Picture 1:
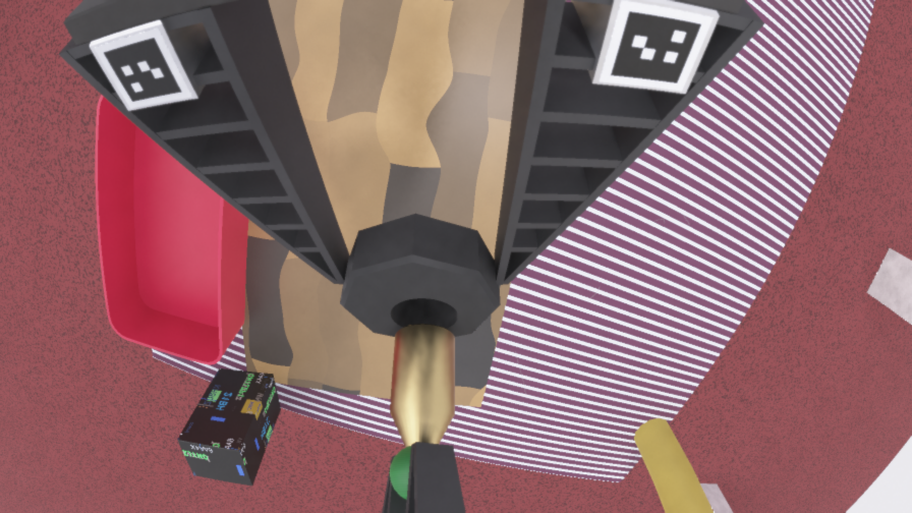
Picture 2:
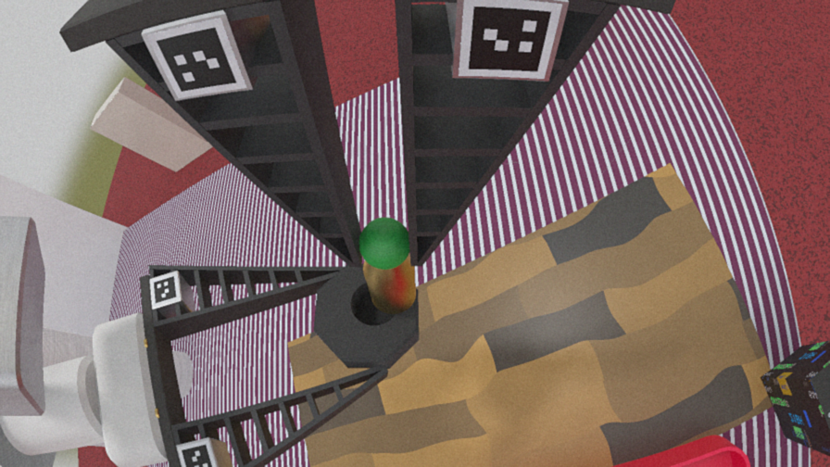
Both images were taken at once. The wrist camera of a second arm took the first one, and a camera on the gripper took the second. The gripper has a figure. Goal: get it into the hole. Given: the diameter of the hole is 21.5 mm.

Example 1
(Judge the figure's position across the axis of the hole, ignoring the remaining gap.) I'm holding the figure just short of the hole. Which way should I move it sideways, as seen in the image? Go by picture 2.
Left.
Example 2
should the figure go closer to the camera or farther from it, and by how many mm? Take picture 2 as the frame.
closer to the camera, 1 mm
